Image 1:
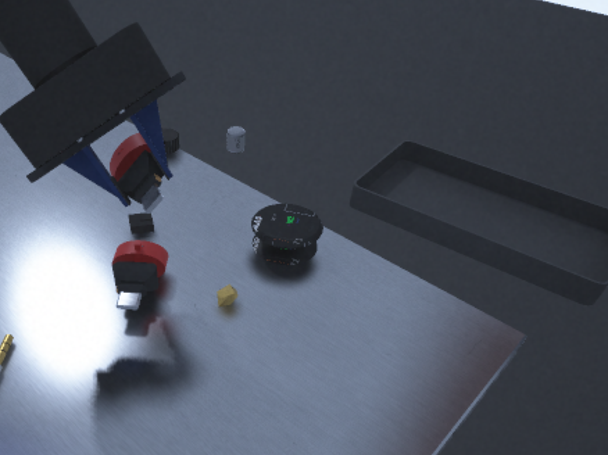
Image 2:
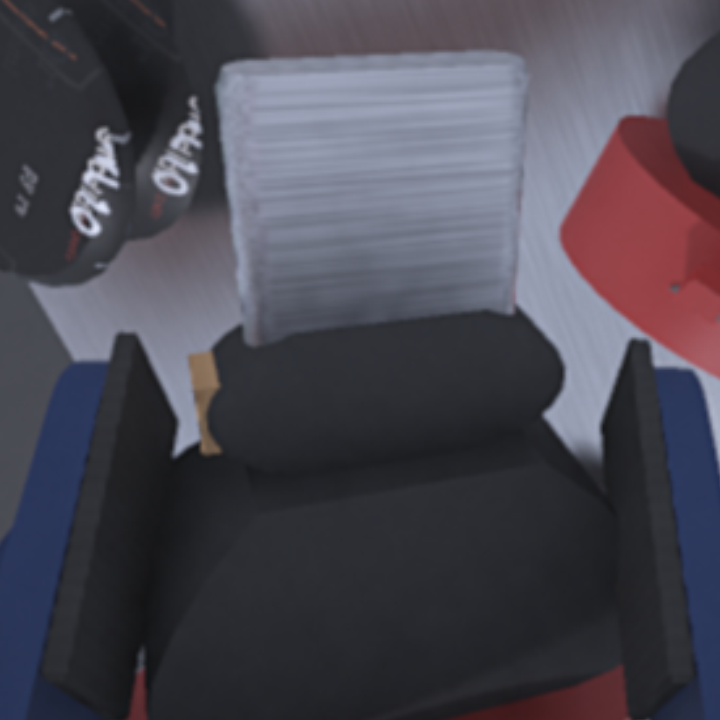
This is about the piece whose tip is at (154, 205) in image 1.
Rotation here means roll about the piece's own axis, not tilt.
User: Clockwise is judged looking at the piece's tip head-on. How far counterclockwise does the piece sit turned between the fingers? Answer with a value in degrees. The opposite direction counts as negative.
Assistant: 17
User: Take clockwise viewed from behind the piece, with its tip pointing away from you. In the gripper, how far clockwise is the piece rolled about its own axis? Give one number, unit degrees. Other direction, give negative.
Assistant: 17
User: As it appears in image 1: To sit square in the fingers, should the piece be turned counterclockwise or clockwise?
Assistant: Clockwise
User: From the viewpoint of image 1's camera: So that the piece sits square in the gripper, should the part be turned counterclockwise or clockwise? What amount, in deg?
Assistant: Clockwise, 17 deg
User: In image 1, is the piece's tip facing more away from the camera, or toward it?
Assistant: Toward
